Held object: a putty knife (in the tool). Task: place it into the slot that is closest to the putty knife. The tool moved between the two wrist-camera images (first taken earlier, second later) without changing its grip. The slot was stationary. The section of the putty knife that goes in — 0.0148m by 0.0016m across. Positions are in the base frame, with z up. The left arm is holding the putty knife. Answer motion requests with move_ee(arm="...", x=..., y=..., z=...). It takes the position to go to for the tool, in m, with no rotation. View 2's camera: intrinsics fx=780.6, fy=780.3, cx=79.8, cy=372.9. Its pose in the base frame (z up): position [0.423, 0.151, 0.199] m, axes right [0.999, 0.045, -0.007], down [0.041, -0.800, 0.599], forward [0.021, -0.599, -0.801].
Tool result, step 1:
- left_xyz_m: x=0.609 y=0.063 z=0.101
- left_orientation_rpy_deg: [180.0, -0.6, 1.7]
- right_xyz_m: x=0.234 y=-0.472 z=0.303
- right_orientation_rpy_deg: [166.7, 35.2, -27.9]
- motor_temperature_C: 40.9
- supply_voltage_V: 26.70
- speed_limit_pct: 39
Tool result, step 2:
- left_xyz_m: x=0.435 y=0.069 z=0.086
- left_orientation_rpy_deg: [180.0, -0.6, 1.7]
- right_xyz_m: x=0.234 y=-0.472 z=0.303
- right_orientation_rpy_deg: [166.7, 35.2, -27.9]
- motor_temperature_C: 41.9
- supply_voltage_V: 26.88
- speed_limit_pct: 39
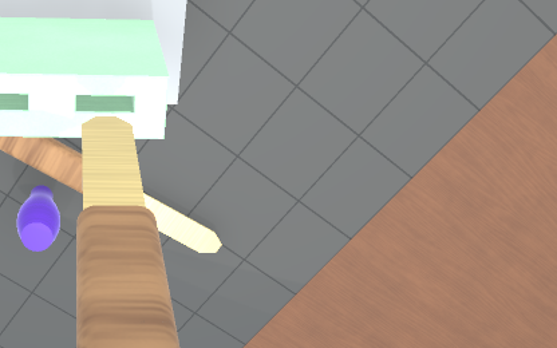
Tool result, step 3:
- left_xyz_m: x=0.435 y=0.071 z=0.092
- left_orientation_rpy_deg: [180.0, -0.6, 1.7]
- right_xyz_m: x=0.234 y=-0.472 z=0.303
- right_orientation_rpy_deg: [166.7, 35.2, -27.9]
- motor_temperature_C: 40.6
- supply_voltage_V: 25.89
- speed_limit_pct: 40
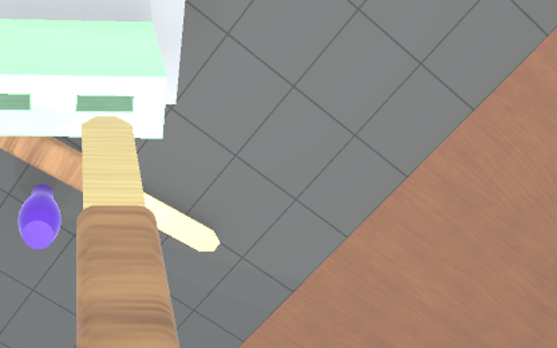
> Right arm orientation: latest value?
[166.7, 35.2, -27.9]

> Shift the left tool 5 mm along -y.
move_ee(arm="left", x=0.435, y=0.066, z=0.092)

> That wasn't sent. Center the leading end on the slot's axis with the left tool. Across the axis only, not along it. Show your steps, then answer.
Now at x=0.435 y=0.071 z=0.092
Move by x=0.000 y=-0.001 z=0.000
x: 0.435 + 0.000 = 0.435
y: 0.071 - 0.001 = 0.070
z: 0.092 + 0.000 = 0.092
=> move_ee(arm="left", x=0.435, y=0.070, z=0.092)
